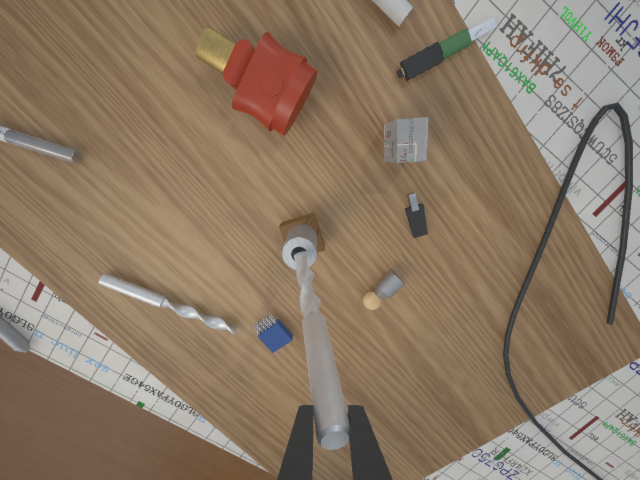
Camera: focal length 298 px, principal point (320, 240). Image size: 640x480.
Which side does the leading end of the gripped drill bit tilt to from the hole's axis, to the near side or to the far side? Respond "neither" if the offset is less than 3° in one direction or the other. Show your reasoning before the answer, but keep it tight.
Leading end at (301, 254)
50 mm back along its center line: (310, 301)
If it were straight, that would be at (296, 290)
The difference has a component of 9.8 px to the far side
At about 1.87 px/mm, that's 9.8 / 1.87 = 5.2 mm
Its tail end leans asin(5.2 / 50) = 6° that way, so its leading end points to the near side
Answer: Near side

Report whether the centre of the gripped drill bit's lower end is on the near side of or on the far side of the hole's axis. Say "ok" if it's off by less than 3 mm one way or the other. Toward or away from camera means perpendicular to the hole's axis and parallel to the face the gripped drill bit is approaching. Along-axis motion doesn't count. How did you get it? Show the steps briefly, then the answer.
Leading end at (301, 254), hole at (299, 254)
Gap along the axis ≈ 1.0 mm
Pushed straight in, it lands at (301, 254)
Its miss has a component of 0.5 px to the near side
Scale that way ≈ 1.47 px/mm
Offset = 0.5 / 1.47 = 0.3 mm
Answer: ok

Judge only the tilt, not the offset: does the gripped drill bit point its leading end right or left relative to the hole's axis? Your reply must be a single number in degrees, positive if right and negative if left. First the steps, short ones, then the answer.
Leading end at (301, 254)
50 mm back along its center line: (310, 301)
If it were straight, that would be at (296, 290)
The difference has a component of 16.1 px right
At about 2.07 px/mm, that's 16.1 / 2.07 = 7.8 mm
Its tail end leans asin(7.8 / 50) = 9° that way, so its leading end points left
Answer: -9

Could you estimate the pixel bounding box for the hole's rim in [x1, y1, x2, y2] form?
[291, 246, 307, 262]

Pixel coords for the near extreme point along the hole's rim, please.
(300, 246)

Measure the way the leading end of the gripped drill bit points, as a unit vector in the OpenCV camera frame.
[-0.14, -0.41, 0.90]

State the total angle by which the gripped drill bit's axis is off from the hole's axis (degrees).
11°
